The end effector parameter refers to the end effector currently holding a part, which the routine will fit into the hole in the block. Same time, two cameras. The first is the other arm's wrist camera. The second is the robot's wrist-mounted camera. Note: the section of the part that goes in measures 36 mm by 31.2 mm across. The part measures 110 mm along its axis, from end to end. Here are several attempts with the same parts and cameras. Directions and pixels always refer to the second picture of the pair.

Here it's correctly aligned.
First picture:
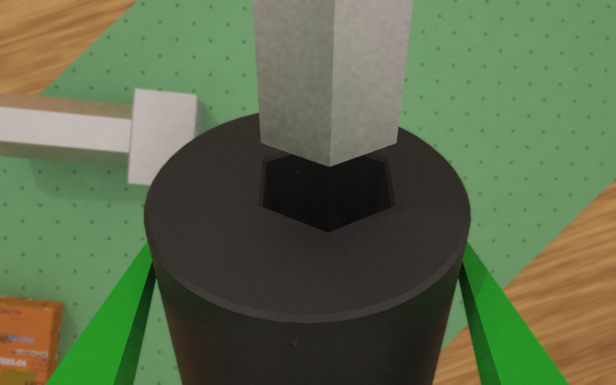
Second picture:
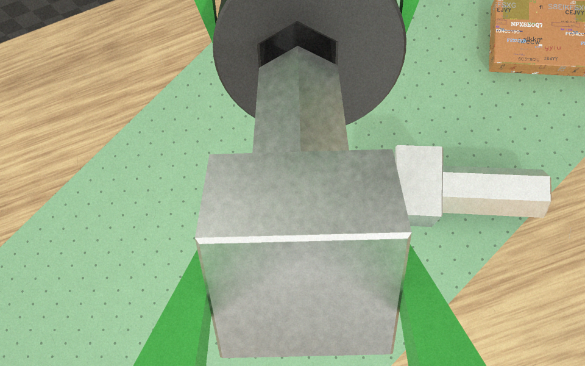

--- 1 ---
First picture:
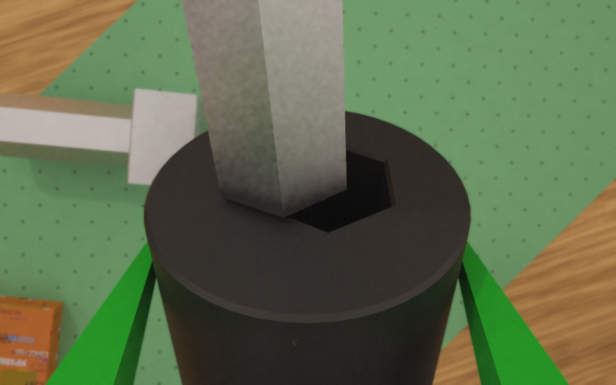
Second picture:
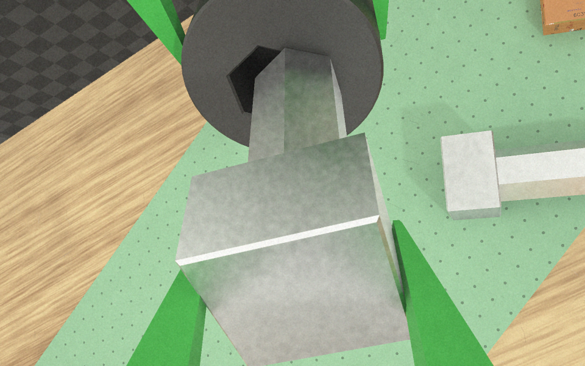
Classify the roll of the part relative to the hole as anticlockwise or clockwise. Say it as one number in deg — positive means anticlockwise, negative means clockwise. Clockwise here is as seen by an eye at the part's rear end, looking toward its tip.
1
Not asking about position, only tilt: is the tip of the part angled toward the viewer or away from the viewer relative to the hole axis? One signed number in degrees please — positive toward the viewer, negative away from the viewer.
-1
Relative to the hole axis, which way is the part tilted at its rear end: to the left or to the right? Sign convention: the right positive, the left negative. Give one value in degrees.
3
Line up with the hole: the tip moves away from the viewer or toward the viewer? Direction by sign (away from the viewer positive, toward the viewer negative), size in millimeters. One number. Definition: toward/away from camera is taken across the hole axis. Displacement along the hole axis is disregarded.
3
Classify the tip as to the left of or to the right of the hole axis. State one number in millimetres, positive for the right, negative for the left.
10
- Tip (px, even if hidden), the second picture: x=298, y=84
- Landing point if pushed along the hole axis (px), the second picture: x=298, y=82
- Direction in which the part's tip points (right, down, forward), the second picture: [-0.01, -0.65, 0.76]

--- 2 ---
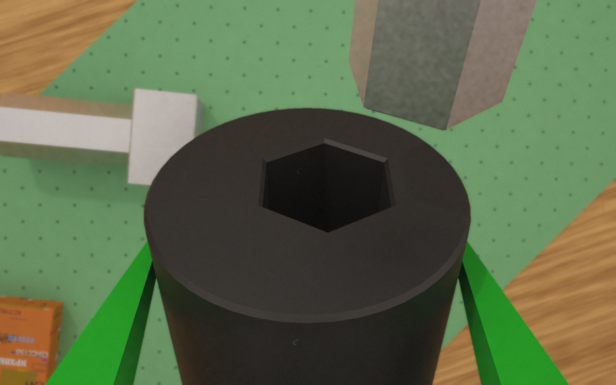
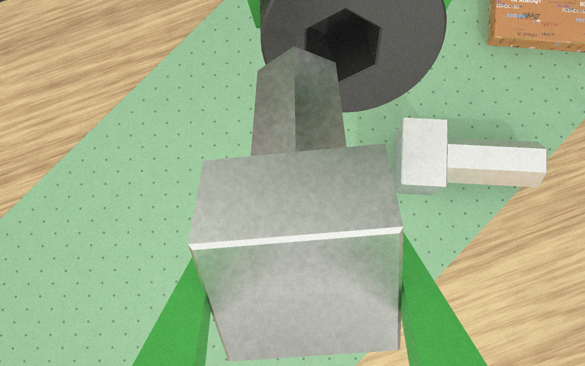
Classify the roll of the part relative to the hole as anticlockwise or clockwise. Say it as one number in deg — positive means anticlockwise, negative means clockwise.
7
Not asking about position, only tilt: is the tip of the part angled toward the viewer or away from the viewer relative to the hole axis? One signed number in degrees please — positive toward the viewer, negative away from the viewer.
-5
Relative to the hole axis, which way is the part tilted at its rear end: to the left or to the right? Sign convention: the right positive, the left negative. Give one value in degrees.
-2
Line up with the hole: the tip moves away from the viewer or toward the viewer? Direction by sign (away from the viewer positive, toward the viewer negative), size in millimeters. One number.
5
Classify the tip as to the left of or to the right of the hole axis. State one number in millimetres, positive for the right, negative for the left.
-21
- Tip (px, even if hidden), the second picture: x=298, y=84
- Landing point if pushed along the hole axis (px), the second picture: x=294, y=46
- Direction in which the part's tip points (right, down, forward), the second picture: [-0.01, -0.65, 0.76]

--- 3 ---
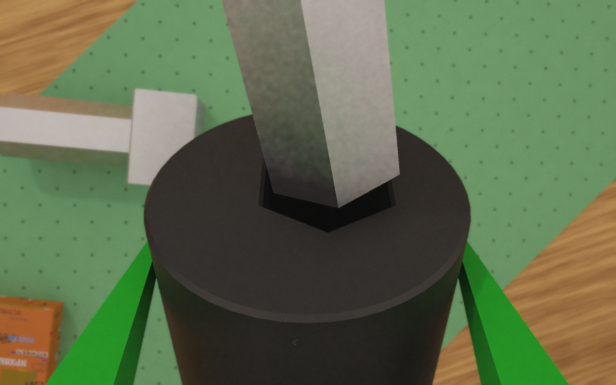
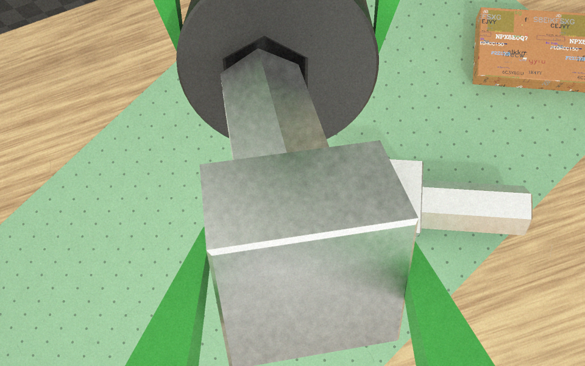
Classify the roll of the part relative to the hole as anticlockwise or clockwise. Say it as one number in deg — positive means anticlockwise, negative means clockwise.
1
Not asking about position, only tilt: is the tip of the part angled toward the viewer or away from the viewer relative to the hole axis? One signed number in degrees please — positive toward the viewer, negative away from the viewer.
-1
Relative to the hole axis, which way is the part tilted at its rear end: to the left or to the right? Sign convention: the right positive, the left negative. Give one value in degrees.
10
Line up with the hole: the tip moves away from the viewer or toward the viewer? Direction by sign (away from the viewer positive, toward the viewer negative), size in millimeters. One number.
-1
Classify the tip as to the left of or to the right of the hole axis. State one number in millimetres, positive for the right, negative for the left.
-2
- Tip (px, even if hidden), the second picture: x=260, y=87
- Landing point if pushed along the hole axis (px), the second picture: x=261, y=81
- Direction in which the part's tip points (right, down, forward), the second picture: [-0.17, -0.64, 0.75]
